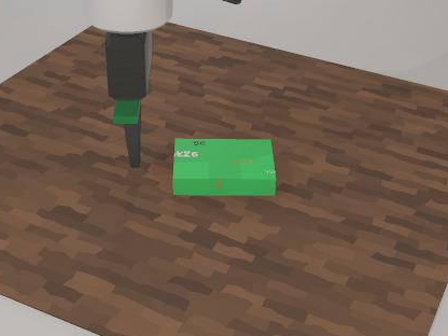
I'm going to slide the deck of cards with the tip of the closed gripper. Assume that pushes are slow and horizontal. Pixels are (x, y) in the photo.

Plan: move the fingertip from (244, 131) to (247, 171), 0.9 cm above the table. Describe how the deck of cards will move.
It slides, and turns clockwise by about 40° (seen from above).
